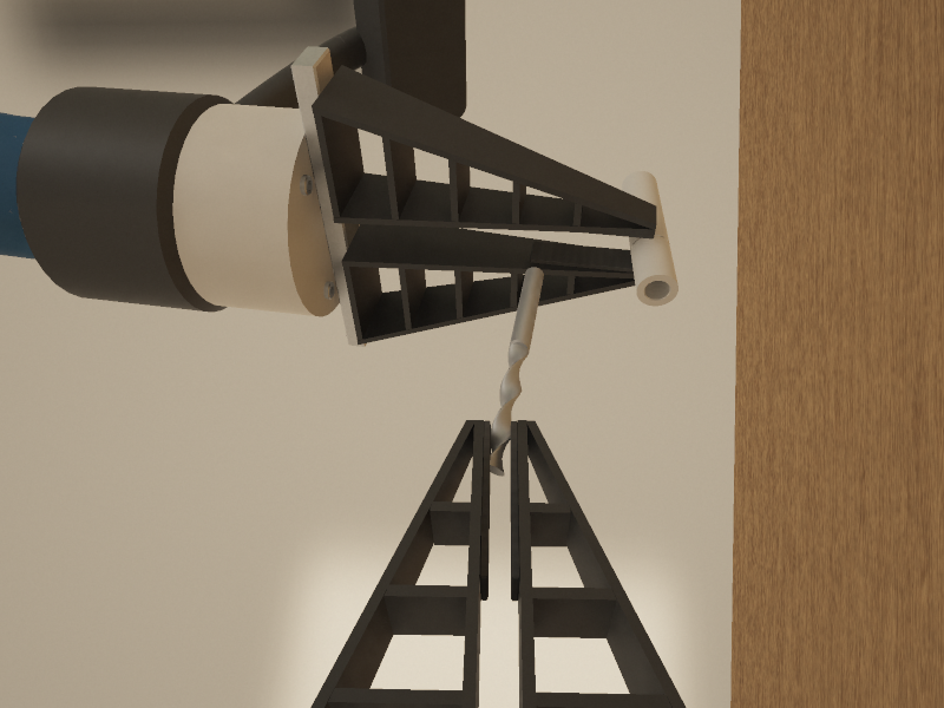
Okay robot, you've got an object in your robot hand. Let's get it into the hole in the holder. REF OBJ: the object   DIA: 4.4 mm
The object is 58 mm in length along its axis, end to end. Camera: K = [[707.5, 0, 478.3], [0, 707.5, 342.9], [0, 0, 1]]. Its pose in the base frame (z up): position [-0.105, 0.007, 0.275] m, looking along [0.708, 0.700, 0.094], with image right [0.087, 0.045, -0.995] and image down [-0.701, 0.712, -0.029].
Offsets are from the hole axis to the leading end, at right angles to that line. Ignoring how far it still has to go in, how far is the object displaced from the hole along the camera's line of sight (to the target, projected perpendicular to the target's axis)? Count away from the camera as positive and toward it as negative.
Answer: -9.2 mm
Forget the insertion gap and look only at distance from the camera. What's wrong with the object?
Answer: Too close to the camera.
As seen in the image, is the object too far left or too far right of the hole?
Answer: Too far left
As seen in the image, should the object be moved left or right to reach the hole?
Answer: Right
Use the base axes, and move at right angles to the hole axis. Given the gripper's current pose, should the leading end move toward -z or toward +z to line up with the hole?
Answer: -z
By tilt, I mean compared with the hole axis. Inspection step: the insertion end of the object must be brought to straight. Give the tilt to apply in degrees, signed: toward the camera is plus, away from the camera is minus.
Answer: 3°
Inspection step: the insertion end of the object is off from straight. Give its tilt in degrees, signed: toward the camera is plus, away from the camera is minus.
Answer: -3°
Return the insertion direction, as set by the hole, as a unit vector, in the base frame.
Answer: [1.00, 0.00, 0.02]
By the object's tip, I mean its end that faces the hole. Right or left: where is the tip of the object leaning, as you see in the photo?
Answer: right
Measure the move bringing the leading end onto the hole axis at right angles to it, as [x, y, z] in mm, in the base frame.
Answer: [0.6, 5.3, -29.5]
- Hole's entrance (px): (657, 290)
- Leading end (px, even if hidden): (534, 273)
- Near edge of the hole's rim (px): (657, 281)
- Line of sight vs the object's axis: 38 deg
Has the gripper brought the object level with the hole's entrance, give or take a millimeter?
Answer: Yes
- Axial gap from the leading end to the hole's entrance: 0.4 mm
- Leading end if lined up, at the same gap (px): (657, 291)
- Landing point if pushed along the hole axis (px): (534, 272)
